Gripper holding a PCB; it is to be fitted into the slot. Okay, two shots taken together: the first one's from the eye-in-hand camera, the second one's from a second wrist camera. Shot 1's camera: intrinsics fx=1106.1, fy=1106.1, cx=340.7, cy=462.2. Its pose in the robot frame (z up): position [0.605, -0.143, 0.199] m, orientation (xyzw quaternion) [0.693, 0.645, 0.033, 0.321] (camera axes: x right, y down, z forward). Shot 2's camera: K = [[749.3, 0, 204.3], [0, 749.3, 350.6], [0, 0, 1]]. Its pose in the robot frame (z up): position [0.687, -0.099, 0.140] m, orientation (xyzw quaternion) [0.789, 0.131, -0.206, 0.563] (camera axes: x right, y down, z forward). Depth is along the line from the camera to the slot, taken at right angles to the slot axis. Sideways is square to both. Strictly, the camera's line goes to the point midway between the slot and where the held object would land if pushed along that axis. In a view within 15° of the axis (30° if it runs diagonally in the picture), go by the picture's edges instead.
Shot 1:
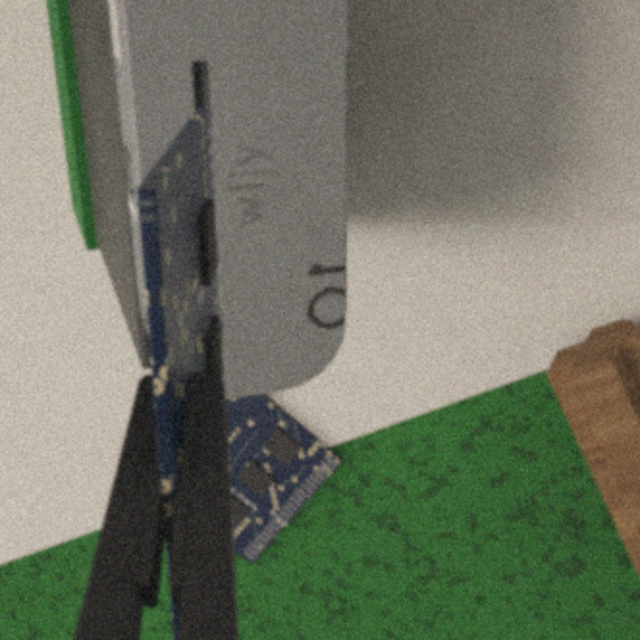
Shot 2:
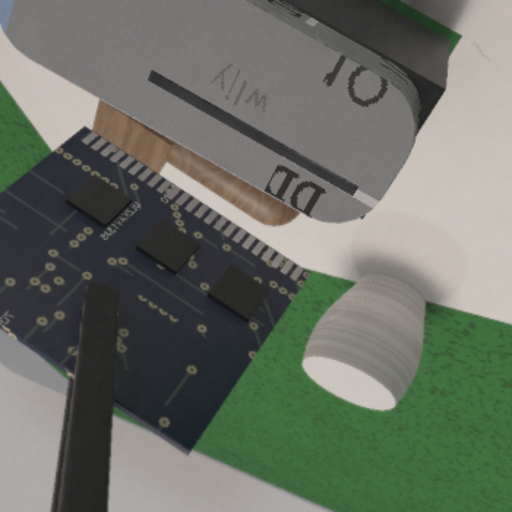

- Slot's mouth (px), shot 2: (252, 133)
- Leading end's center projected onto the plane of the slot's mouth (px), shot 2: (237, 154)
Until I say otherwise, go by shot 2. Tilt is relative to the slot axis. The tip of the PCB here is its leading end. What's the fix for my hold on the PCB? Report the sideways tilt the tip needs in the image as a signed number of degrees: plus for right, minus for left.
-12°
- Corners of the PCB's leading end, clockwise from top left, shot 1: (197, 112), (211, 112), (228, 466), (217, 466)
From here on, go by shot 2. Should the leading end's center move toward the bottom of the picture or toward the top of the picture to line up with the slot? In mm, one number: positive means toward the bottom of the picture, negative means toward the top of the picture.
-4.7
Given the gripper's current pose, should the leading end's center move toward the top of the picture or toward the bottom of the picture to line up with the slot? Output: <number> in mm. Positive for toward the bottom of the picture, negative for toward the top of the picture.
-4.7
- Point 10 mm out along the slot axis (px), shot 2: (240, 146)
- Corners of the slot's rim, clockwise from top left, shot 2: (151, 69), (358, 186), (352, 196), (147, 80)
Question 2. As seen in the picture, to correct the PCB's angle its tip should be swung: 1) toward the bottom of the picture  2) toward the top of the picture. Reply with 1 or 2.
1
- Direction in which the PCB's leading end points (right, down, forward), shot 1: [0.00, -0.44, 0.90]
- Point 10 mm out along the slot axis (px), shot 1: (224, 250)
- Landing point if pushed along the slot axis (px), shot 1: (173, 226)
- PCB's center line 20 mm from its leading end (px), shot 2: (137, 264)
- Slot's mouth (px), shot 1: (210, 228)
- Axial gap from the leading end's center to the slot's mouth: 30.1 mm
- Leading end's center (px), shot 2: (195, 201)
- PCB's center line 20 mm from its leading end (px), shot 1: (196, 357)
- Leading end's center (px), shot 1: (214, 302)
